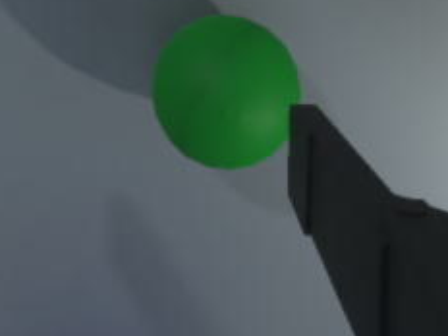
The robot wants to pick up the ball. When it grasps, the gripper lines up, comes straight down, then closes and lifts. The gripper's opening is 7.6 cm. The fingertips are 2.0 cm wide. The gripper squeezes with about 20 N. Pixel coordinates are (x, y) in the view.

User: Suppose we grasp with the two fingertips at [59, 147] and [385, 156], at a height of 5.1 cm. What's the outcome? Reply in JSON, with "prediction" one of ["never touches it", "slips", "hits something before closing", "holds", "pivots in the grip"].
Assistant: {"prediction": "never touches it"}
